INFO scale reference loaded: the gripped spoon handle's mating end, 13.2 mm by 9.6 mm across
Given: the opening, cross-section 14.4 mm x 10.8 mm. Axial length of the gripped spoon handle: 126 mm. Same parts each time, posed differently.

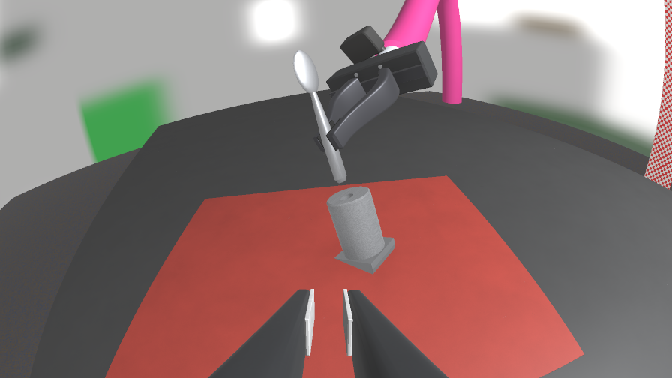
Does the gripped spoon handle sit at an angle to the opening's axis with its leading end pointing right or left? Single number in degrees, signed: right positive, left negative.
0

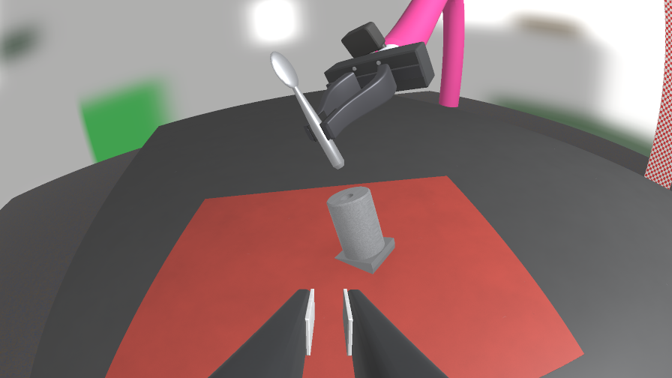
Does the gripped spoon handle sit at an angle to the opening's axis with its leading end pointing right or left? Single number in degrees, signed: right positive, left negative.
12

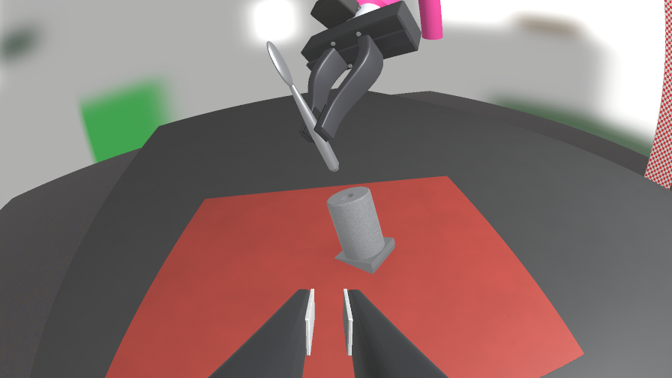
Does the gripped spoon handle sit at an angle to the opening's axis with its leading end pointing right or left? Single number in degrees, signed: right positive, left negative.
9
